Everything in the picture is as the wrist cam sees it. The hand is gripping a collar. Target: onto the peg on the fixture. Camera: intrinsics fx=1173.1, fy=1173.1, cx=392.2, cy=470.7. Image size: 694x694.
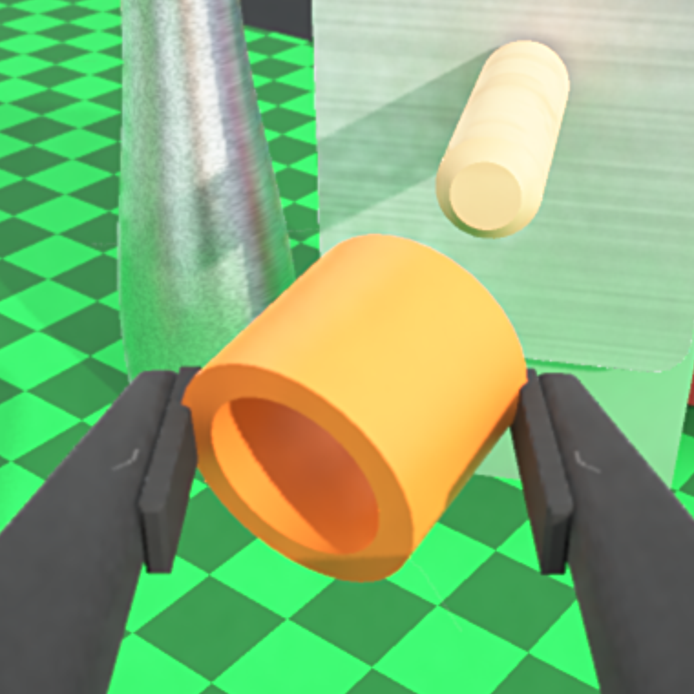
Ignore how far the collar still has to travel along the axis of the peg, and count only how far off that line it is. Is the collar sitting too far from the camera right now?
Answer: Yes

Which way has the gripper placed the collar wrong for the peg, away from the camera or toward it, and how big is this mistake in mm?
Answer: Away from the camera, 1 mm.

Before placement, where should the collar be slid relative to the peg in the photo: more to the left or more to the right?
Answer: It should be slid more to the right.

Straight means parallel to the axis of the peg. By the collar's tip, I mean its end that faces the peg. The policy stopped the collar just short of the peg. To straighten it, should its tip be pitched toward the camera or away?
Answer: Its tip should be pitched away from the camera.

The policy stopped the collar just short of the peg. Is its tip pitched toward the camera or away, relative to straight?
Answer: Its tip is pitched toward the camera.

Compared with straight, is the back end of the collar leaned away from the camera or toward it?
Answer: Away from the camera

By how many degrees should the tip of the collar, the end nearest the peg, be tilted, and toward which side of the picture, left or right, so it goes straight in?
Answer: 16° to the left

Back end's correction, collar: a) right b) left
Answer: a
